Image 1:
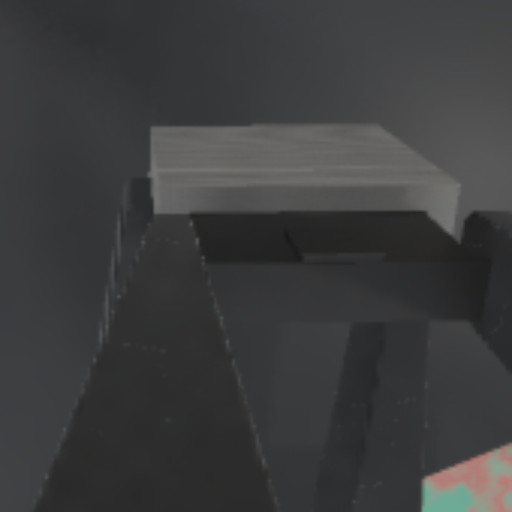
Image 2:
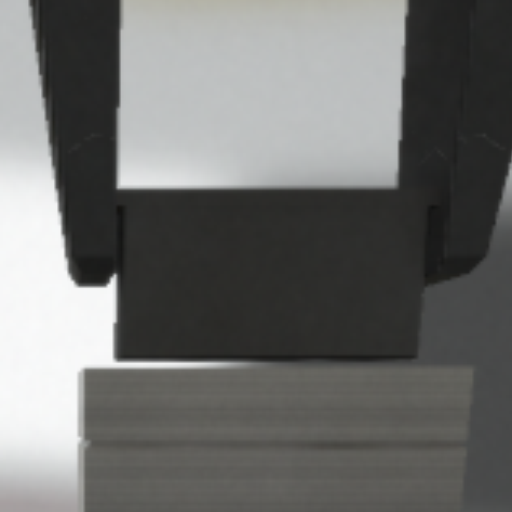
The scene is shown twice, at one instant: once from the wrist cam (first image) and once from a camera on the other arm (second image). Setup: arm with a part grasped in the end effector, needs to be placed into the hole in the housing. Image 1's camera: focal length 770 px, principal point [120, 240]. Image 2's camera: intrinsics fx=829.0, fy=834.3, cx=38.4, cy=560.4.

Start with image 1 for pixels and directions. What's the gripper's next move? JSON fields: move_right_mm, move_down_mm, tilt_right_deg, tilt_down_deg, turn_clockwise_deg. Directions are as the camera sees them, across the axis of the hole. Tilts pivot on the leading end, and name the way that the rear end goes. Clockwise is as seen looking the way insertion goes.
{"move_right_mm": 0.0, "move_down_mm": 0.0, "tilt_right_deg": 0, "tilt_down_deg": 0, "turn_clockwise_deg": 0}
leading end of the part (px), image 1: [307, 239]
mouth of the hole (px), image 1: [305, 237]
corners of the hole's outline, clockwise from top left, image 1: [186, 212], [429, 210], [422, 261], [184, 263]
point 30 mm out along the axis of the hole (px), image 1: [357, 320]
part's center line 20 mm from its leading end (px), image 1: [339, 291]
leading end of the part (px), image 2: [261, 360]
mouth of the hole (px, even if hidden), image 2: [260, 369]
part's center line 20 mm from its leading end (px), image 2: [268, 201]
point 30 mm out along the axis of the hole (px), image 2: [272, 126]
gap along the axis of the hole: 1 mm
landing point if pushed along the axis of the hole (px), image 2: [260, 369]
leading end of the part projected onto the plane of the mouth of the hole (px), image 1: [305, 237]
